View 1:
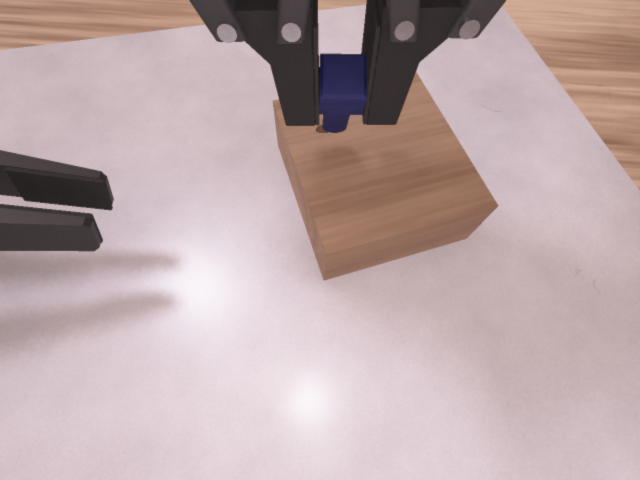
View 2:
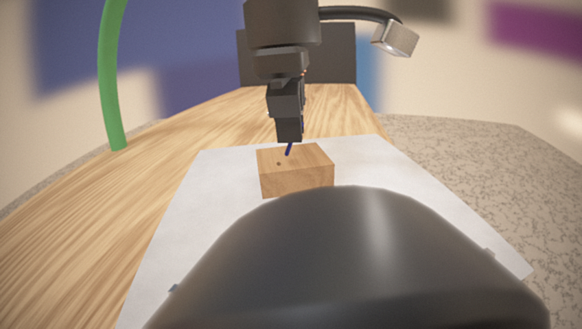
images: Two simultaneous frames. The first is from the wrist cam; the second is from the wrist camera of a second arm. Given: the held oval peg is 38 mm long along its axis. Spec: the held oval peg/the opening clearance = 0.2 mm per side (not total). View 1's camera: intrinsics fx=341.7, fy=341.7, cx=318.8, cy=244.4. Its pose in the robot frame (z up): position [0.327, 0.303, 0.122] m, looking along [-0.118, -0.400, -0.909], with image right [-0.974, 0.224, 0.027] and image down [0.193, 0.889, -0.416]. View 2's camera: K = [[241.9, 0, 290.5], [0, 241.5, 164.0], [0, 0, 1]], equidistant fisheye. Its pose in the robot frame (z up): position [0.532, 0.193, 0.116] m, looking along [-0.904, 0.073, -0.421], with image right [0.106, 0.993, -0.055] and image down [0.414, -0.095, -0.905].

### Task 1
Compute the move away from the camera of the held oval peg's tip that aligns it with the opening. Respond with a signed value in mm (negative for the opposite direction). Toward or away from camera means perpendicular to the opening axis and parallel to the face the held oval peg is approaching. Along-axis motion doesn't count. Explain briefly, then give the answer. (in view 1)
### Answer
View 1: tip at (334, 127), opening at (326, 128)
View 2: tip at (286, 154), opening at (278, 163)
Let g be the gap along the axis, d the offset away from view 1's camera, and s the offset to the right in view 1
s ≈ 3.1 mm
In view 1 it looks 0.4 mm out along the axis: 0.69 g + 0.72 d - 0.01 s = 0.4
In view 2 it looks 9.1 mm across the axis (right is positive): -0.96 d + 0.27 s = 9.1
Solving: g = 9.6 mm, d = -8.6 mm
So: 8.6
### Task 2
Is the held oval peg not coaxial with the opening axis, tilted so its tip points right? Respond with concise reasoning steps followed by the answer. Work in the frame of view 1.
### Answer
Tip at (334, 127)
30 mm back along its center line: (341, 88)
If it were straight, that would be at (340, 58)
The difference has a component of 2.7 px right
At about 3.17 px/mm, that's 2.7 / 3.17 = 0.9 mm
Its tail end leans asin(0.9 / 30) = 2° that way, so its tip points left
So: no
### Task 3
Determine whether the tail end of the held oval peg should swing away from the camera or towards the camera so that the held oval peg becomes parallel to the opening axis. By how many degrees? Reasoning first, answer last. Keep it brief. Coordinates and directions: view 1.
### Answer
Tip at (334, 127)
30 mm back along its center line: (341, 88)
If it were straight, that would be at (340, 58)
The difference has a component of 23.8 px towards the camera
At about 2.22 px/mm, that's 23.8 / 2.22 = 10.7 mm
Its tail end leans asin(10.7 / 30) = 21° that way, so its tip points away from the camera
So: away, 21°
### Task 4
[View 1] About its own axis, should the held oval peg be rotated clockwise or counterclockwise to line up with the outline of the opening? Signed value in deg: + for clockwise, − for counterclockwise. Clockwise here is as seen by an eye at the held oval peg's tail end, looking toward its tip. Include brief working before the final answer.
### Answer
Across its tip, its midline runs from (323, 127) to (345, 127)
Matched to the opening, that would run from (323, 130) to (344, 124)
So it's rolled about 17° clockwise
So: -17
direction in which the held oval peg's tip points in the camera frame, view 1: [-0.03, 0.06, 1.00]
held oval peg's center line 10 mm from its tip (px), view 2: (289, 146)
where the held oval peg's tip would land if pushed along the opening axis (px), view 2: (287, 162)
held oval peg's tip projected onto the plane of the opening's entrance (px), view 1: (332, 144)
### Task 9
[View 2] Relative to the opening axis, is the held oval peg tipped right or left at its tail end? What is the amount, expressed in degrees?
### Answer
right, 21°
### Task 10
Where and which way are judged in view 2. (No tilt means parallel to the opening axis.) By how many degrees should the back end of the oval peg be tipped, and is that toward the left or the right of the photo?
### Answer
21°, toward the left.
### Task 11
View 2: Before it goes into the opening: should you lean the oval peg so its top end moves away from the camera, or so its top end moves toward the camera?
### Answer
away
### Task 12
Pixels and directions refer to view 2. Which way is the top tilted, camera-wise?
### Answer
Toward the camera.
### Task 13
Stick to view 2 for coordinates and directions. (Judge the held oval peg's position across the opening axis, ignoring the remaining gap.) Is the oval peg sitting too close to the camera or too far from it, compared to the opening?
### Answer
Too far
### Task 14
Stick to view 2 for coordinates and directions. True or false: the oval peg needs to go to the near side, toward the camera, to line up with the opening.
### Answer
True
